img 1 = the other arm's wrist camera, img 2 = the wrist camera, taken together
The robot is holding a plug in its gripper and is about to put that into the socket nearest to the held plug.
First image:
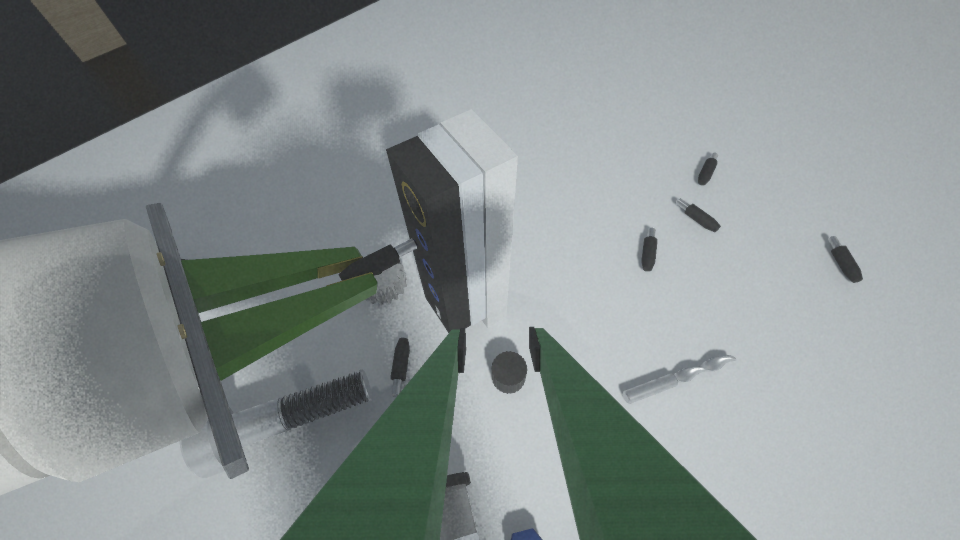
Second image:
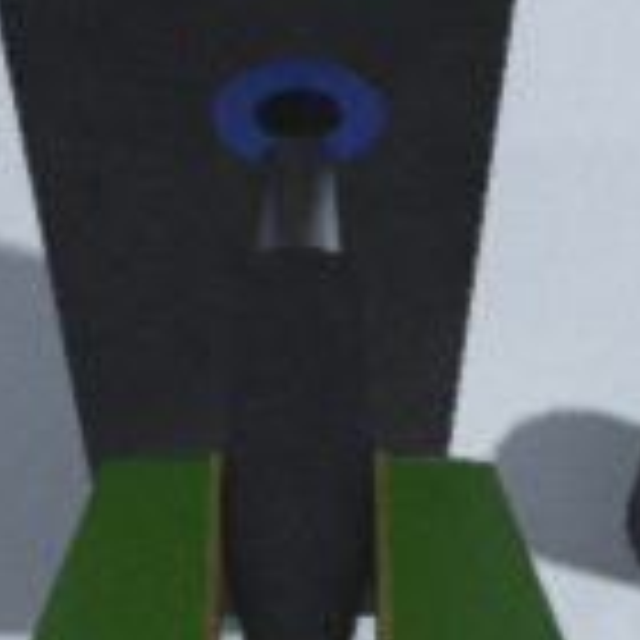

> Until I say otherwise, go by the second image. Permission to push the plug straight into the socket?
Yes. It's lined up and straight, so push it straight in.
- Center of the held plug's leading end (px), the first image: (415, 242)
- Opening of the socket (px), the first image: (421, 240)
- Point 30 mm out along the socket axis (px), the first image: (364, 269)
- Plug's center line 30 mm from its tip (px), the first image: (358, 272)
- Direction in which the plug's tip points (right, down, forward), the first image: [0.84, -0.47, 0.27]
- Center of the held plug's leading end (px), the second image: (297, 151)
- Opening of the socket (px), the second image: (298, 115)
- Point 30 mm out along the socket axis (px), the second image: (298, 496)
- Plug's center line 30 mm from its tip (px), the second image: (297, 541)
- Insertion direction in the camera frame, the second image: [0.00, -0.91, 0.41]
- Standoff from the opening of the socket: 3 mm
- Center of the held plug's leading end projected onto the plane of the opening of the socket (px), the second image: (297, 113)
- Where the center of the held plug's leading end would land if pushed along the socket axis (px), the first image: (421, 239)
